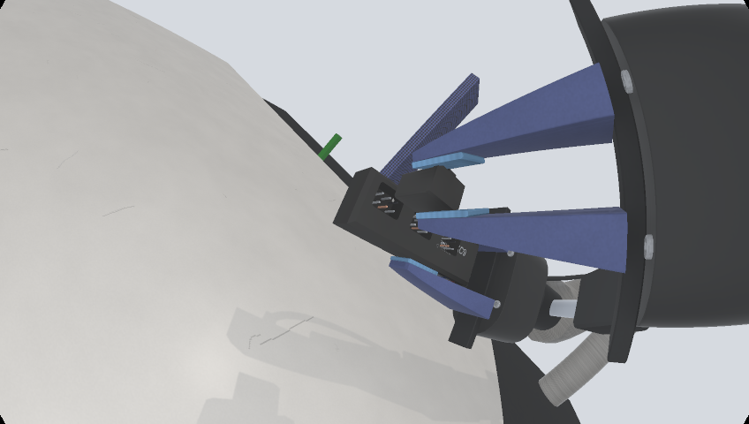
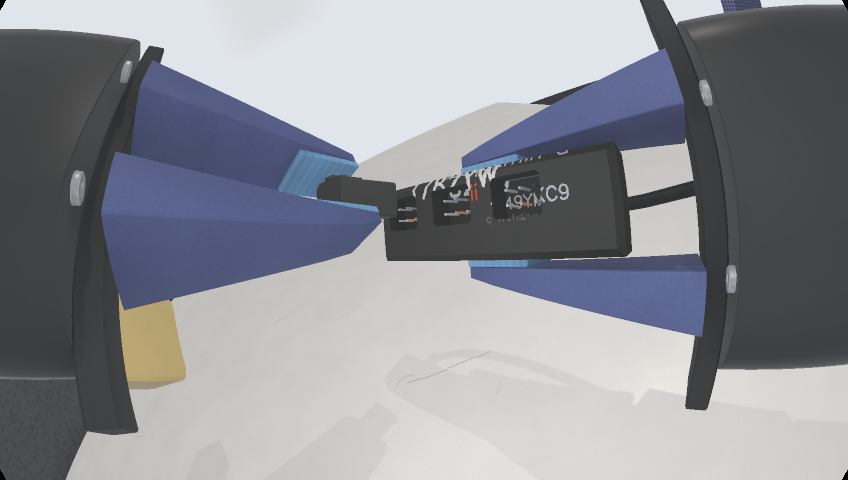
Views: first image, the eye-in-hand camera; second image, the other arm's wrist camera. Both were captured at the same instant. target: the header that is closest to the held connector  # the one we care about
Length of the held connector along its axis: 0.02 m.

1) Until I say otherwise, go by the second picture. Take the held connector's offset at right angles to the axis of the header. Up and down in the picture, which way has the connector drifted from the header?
Up
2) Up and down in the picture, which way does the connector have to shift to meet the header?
Down
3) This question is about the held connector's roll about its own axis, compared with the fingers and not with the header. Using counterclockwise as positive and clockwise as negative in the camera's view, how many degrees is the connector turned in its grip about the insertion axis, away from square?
-32°
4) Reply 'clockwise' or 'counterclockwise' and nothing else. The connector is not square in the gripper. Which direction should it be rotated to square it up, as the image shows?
counterclockwise
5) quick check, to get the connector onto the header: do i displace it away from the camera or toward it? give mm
away from the camera, 1.4 mm
